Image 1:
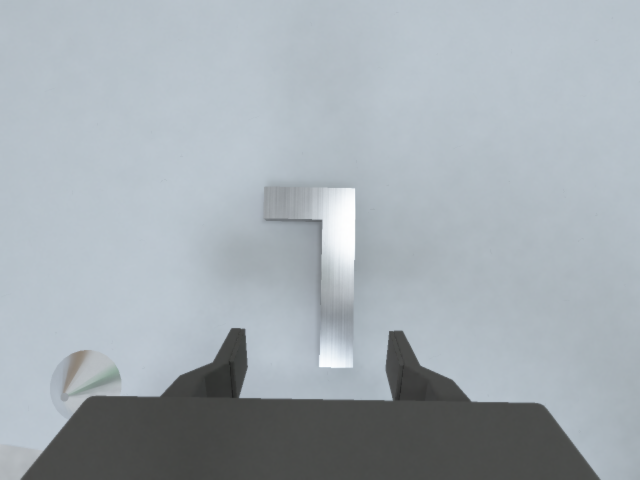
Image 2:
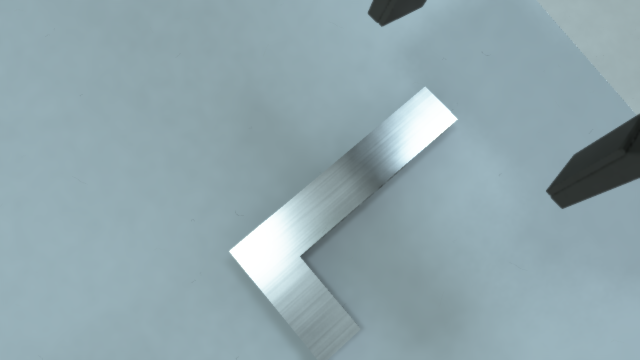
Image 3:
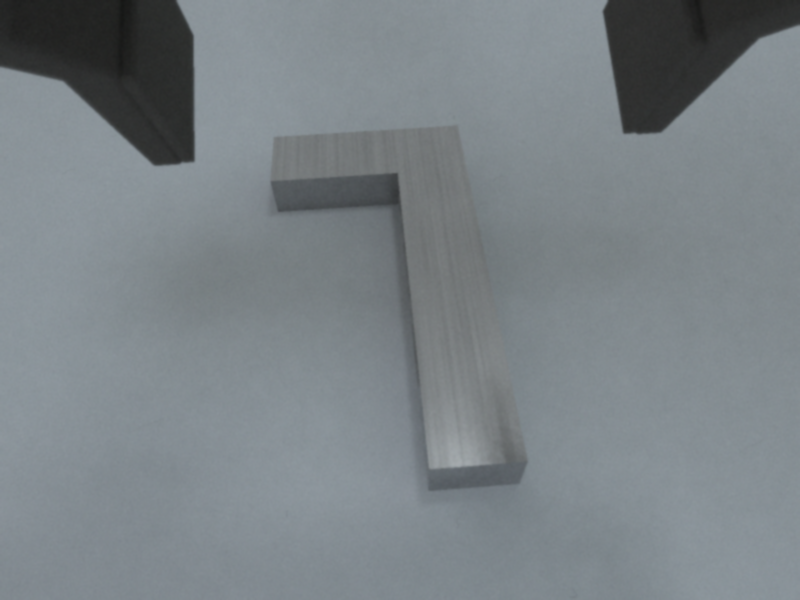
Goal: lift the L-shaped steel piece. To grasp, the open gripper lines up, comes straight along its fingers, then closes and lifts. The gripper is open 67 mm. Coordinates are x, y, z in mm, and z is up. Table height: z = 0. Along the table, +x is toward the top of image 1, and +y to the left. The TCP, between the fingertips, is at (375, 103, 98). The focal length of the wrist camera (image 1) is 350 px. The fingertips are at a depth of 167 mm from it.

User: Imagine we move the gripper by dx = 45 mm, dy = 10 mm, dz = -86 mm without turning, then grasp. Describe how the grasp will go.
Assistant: A finger hits the L-shaped steel piece on the way in.
